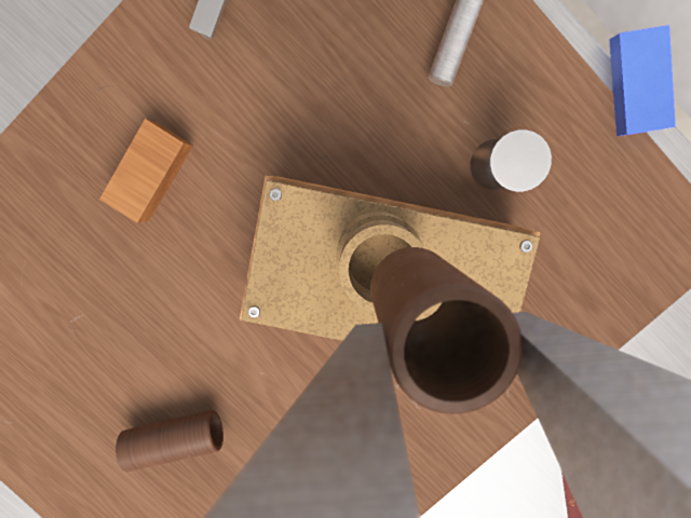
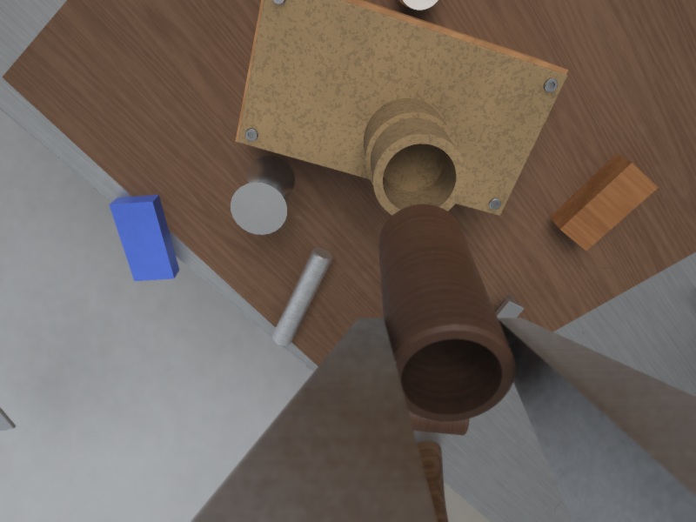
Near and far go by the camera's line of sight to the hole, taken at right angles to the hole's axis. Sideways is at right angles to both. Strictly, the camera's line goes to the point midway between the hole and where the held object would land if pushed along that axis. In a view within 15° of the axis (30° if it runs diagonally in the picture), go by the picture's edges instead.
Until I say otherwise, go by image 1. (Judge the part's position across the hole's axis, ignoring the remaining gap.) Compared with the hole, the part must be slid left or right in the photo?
Left

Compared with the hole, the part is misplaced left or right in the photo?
Right

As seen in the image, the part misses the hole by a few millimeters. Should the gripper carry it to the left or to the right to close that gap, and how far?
To the left, 5.1 mm

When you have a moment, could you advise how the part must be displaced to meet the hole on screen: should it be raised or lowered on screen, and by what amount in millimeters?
Lowered, 2.5 mm

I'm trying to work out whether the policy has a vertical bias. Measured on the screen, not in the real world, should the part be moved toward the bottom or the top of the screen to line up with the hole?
Bottom
